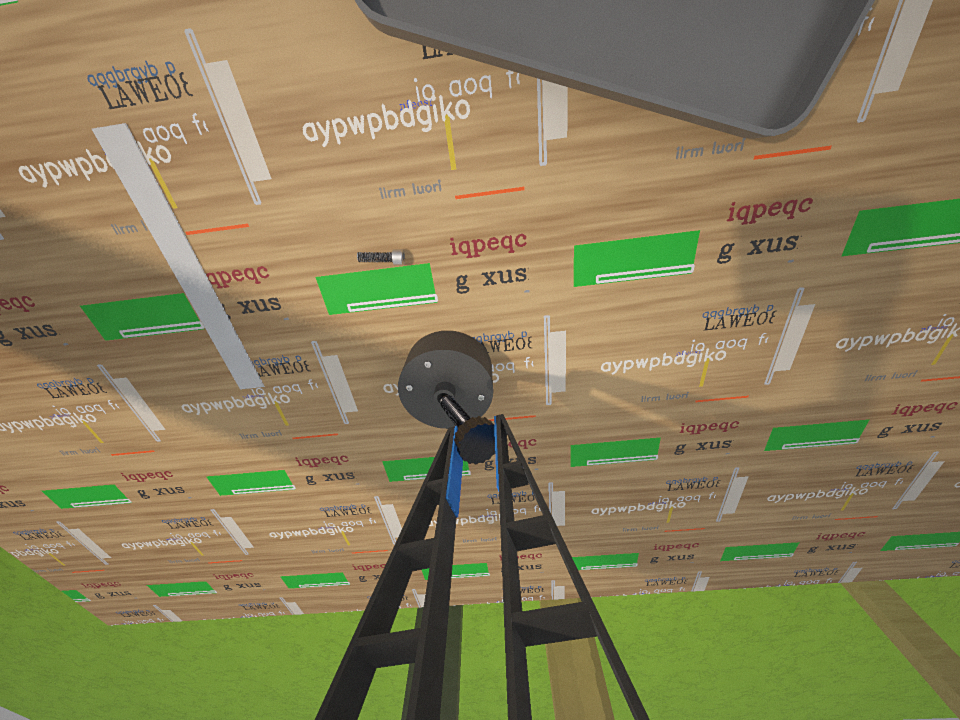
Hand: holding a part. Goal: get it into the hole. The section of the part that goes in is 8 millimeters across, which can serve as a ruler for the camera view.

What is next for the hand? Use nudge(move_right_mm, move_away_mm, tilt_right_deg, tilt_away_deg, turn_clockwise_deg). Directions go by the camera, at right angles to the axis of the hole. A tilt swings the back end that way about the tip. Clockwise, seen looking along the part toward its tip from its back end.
nudge(-2.0, 17.8, -23, 14, 0)

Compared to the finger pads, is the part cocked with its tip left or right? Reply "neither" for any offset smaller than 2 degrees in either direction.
left
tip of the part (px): [447, 401]
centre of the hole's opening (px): [443, 398]
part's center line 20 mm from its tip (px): [461, 419]
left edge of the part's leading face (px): [440, 401]
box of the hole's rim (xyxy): [436, 393, 450, 404]
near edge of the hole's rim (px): [444, 393]
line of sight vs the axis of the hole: 36.4 degrees
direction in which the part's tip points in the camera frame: [-0.41, -0.31, 0.85]
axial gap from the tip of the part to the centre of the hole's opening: 26.3 mm
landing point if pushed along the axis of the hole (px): [451, 374]
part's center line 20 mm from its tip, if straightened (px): [443, 427]
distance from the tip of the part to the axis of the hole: 17.9 mm
